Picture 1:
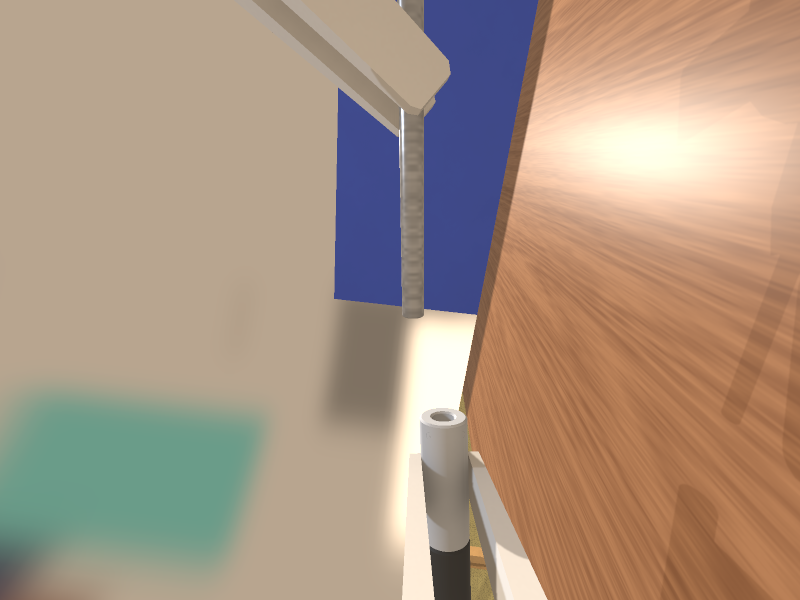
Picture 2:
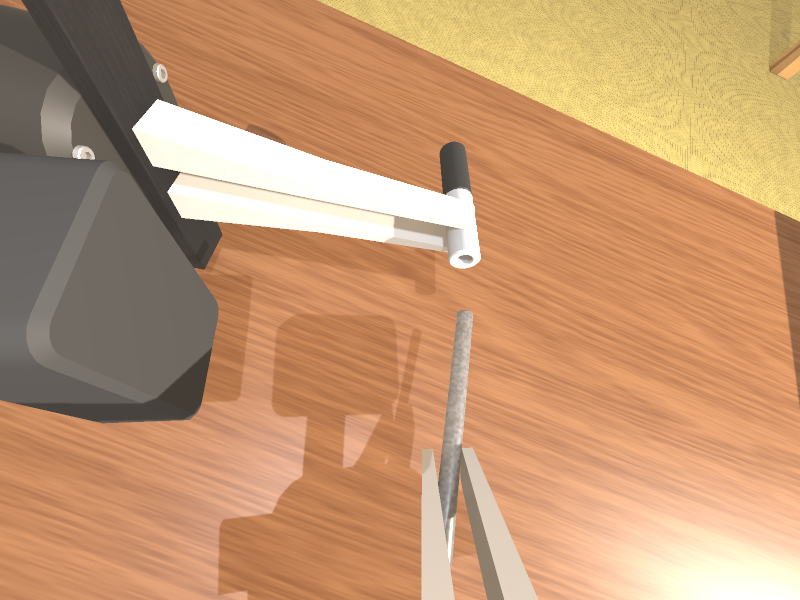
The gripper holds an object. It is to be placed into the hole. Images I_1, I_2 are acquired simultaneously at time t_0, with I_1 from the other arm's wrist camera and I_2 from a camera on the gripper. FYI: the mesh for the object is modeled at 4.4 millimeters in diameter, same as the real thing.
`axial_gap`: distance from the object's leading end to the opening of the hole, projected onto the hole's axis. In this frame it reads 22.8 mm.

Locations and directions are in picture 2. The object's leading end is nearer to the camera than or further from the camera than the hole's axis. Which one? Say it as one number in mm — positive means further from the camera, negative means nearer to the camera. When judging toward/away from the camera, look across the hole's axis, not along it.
-7.1

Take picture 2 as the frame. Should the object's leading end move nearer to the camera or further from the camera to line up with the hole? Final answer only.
further

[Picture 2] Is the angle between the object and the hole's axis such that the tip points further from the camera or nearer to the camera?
further

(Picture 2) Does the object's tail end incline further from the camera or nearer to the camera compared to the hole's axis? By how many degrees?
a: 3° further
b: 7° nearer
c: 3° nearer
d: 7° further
c

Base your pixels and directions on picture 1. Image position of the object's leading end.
(413, 315)

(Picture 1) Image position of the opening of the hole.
(443, 416)

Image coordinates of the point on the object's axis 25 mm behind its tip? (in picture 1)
(411, 186)

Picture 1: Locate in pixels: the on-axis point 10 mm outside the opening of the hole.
(442, 371)

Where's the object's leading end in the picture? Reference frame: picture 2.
(465, 313)

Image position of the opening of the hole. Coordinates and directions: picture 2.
(464, 260)

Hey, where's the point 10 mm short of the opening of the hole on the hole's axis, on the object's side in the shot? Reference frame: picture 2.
(467, 286)

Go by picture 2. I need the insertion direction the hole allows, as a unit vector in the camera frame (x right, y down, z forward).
[0.00, -0.87, 0.49]

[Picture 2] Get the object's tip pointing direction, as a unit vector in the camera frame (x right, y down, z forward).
[0.18, -0.85, 0.49]

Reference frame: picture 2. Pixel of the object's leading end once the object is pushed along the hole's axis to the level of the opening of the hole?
(458, 247)

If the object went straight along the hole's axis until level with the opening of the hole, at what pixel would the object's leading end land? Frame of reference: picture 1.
(416, 425)

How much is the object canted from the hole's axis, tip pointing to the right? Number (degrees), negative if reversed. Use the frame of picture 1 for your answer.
-2

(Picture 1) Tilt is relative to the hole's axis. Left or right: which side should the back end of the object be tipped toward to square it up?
Left
